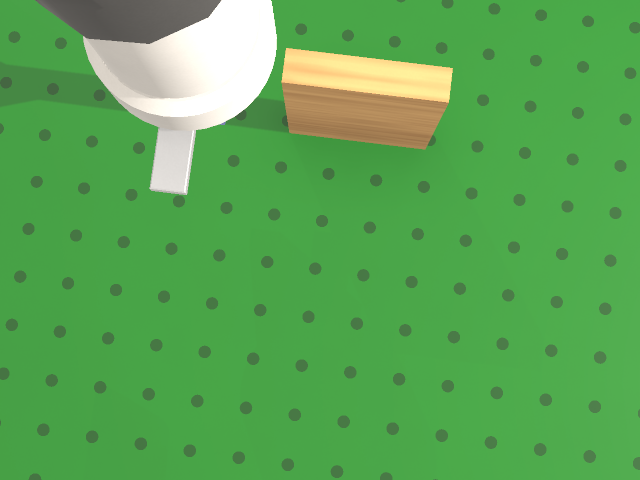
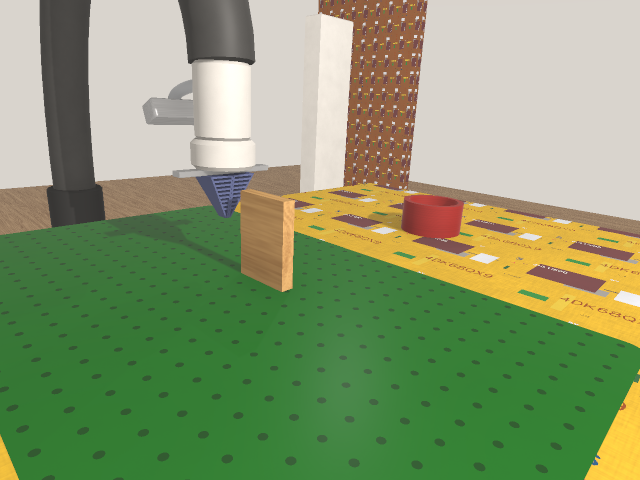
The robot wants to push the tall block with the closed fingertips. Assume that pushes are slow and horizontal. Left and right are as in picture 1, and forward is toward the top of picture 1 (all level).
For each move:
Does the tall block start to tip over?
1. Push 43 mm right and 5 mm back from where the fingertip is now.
No.
